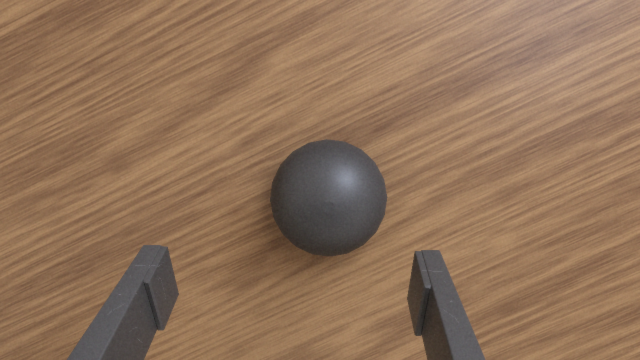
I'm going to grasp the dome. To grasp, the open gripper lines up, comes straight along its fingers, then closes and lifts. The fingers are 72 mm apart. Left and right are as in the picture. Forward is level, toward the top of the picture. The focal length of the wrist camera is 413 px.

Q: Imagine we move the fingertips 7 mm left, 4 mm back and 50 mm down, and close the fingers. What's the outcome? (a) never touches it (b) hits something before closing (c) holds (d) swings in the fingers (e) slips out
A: b

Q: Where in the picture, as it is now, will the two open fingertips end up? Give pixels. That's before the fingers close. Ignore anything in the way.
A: (202, 240) and (371, 243)

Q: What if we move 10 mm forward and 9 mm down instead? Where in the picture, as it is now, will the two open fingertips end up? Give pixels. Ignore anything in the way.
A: (182, 232) and (405, 236)

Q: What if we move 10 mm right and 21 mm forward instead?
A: (205, 200) and (447, 204)

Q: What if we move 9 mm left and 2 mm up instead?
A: (141, 272) and (380, 276)

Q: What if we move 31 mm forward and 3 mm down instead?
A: (173, 167) and (410, 171)

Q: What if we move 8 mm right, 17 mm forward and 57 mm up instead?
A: (89, 283) and (532, 291)

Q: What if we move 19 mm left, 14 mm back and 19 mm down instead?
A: (141, 290) and (343, 294)
